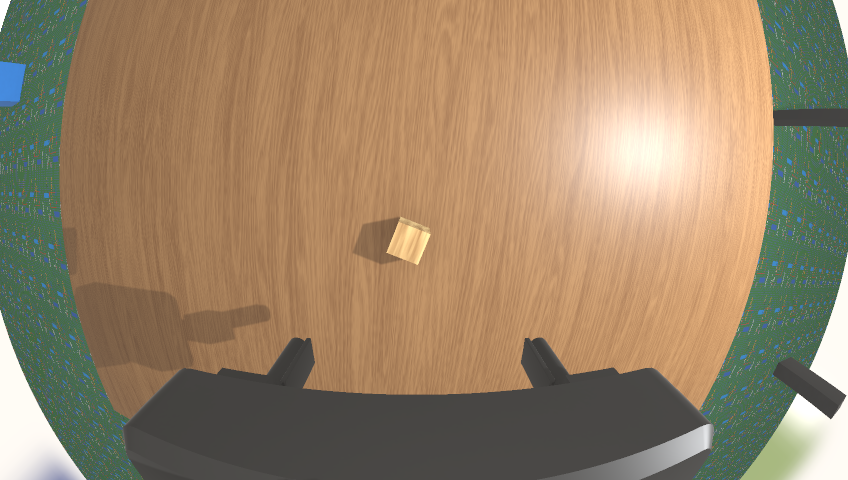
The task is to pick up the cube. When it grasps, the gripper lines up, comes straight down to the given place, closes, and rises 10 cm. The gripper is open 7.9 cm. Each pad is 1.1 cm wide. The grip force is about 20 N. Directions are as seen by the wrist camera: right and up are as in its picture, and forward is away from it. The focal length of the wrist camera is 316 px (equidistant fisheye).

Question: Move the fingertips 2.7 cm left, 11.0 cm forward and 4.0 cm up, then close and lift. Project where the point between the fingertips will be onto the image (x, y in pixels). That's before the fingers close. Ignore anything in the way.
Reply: [382, 241]

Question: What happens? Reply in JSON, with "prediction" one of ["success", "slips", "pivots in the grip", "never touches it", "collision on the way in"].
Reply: {"prediction": "success"}
